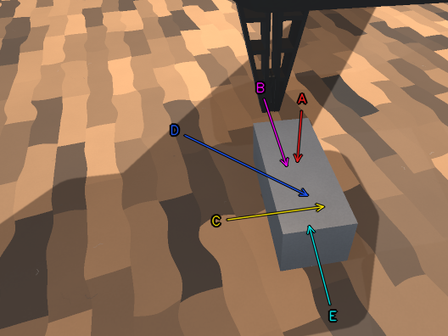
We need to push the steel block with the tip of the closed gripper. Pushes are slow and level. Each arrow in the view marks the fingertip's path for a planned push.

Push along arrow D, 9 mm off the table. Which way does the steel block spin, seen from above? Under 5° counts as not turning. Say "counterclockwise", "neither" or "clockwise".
clockwise
